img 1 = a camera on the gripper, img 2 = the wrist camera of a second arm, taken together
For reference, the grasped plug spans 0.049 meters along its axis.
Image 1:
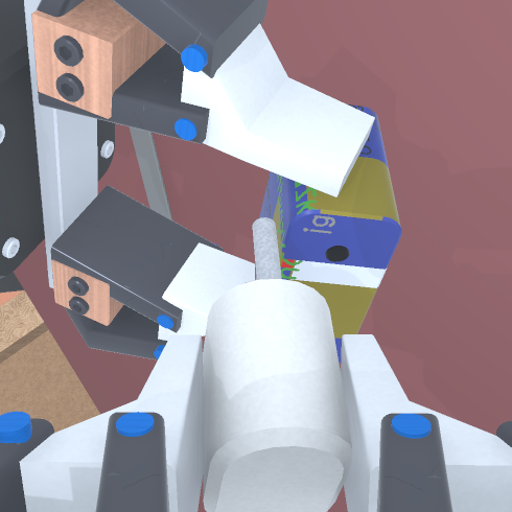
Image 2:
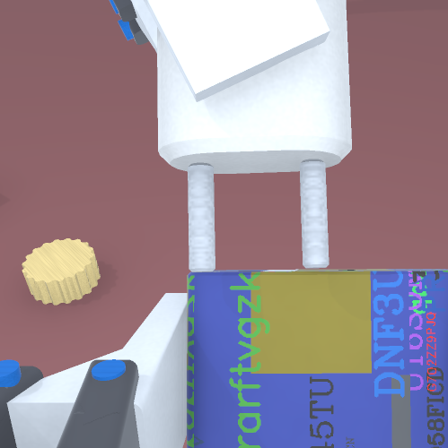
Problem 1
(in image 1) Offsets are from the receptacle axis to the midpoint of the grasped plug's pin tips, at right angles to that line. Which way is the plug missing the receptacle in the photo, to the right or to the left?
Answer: It's missing it to the left.
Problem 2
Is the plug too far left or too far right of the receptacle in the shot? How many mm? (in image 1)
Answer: Left, 13.7 mm
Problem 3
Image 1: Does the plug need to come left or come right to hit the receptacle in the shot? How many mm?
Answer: Right, 13.7 mm
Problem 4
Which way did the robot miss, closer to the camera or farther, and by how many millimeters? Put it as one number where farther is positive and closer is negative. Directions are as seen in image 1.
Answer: -9.5 mm
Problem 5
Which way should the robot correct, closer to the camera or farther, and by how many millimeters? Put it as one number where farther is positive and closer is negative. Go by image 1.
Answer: +9.5 mm
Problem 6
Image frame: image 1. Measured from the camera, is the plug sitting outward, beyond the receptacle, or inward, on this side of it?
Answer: Inward
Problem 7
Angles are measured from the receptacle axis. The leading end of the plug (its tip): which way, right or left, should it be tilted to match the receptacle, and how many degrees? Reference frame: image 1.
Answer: Right, 3.2°
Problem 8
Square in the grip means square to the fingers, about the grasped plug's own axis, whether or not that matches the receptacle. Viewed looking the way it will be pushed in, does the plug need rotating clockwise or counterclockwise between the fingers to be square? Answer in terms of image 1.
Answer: counterclockwise
